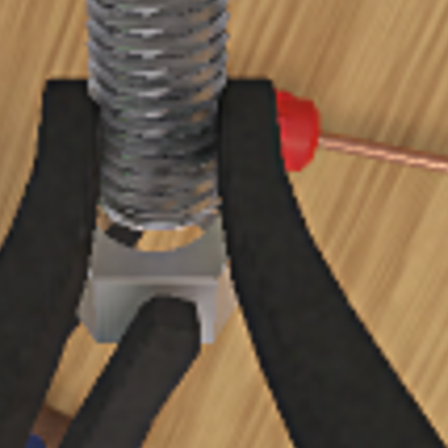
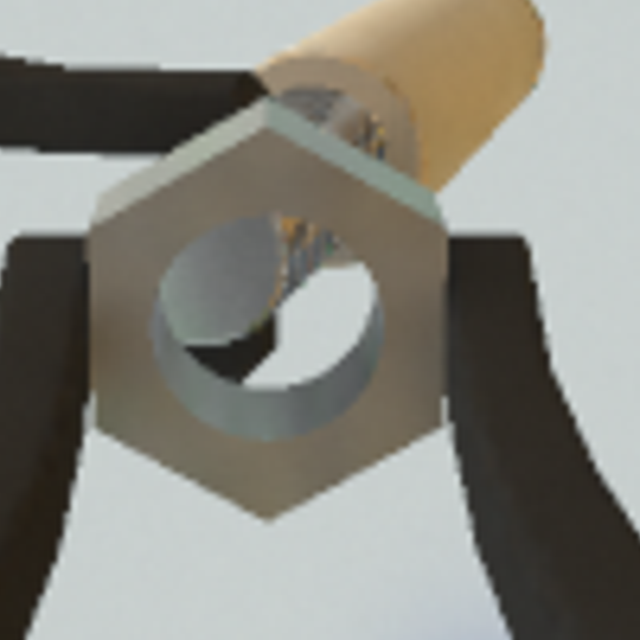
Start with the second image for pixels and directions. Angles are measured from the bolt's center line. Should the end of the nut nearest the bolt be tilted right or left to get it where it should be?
right
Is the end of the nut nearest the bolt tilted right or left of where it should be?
left
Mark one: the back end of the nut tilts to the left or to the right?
right
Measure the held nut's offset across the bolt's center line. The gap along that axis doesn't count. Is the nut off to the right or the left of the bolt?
It's off to the right.
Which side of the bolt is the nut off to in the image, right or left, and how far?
Right, 7.8 mm
